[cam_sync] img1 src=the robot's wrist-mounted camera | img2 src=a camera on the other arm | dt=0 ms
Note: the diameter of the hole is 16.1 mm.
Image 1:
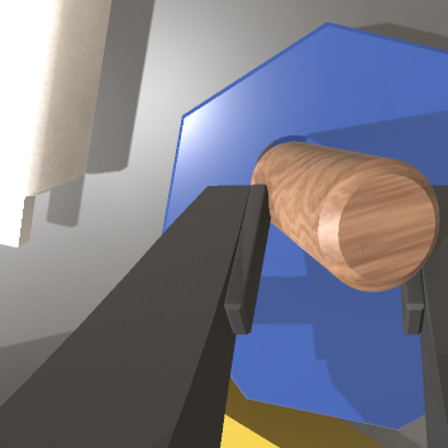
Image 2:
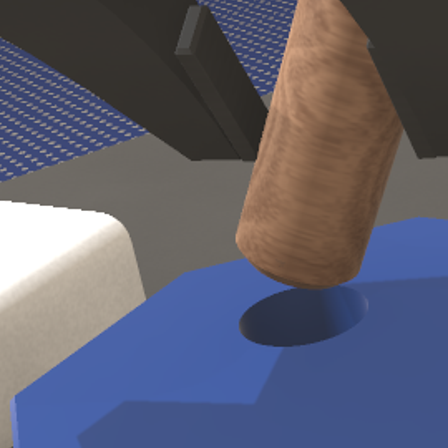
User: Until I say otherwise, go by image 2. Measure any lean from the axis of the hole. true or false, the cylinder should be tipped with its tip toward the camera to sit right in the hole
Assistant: true

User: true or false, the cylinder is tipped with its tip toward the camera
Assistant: false

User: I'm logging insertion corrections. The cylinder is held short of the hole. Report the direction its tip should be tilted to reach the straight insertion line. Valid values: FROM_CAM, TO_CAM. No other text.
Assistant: TO_CAM

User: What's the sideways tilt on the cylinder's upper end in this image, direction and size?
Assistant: Right, 24°
